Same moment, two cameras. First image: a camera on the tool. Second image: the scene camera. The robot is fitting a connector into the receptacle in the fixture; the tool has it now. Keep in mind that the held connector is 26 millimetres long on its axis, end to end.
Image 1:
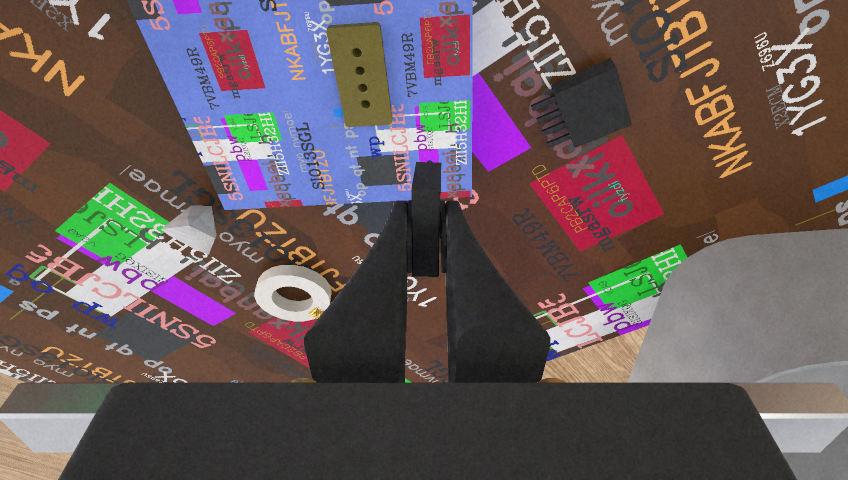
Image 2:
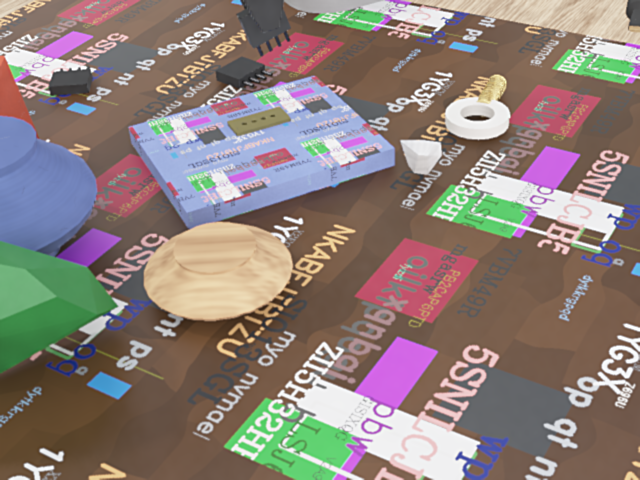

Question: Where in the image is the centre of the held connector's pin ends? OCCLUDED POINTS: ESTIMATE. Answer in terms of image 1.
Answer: [429, 191]
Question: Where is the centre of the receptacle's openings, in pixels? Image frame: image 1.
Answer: [361, 80]
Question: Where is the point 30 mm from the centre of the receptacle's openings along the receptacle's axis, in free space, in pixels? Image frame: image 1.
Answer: [350, 141]
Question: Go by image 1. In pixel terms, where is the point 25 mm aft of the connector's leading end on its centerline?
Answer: [425, 234]
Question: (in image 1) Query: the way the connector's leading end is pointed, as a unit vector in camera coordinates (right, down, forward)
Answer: [0.04, -0.45, 0.89]
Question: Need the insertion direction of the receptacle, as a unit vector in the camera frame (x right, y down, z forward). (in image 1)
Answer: [-0.01, -0.70, 0.71]
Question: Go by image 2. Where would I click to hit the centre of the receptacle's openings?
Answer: [258, 119]
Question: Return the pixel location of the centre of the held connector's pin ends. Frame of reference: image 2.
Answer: [275, 48]
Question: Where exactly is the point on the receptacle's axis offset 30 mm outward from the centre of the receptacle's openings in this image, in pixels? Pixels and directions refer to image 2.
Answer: [253, 64]
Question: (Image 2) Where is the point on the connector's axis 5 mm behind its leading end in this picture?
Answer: [272, 40]
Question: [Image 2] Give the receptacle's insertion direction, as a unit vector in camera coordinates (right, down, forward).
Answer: [0.05, 0.80, 0.60]
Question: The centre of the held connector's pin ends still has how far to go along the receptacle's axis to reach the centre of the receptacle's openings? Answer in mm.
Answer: 26.6 mm
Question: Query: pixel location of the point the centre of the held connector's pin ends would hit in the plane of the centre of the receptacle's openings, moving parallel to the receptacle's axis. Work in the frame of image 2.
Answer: [279, 95]
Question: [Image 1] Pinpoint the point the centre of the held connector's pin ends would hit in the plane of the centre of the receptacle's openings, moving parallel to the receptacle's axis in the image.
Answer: [428, 135]
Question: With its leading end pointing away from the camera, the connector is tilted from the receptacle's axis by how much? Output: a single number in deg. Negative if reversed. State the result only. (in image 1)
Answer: 17
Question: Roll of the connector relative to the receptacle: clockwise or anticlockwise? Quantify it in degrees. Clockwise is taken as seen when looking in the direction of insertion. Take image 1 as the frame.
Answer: clockwise, 4°
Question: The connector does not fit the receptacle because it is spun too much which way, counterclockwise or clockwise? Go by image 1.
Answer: clockwise
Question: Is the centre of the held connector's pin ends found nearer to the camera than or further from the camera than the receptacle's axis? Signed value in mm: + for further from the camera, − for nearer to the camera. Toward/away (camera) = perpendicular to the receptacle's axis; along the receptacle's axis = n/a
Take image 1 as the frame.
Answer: 16.0
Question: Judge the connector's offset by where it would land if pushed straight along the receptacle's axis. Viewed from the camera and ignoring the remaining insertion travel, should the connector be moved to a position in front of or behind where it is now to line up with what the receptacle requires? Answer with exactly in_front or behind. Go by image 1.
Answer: in_front
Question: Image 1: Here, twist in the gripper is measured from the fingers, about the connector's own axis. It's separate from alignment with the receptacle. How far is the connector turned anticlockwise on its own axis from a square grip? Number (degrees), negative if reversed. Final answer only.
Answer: 0
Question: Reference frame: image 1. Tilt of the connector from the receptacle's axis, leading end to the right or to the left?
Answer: right
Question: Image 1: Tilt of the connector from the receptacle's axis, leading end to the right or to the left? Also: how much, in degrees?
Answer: right, 4°
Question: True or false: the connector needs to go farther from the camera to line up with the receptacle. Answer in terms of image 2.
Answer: False
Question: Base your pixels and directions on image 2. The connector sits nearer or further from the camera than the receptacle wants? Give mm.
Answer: Further, 23.1 mm.
